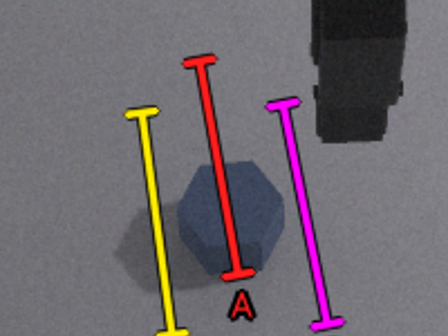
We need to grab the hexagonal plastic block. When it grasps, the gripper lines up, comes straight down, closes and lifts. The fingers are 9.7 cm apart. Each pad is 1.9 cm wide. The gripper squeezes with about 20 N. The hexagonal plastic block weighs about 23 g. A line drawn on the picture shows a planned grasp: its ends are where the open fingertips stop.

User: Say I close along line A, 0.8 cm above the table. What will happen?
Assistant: It's held firmly, and lifts cleanly.
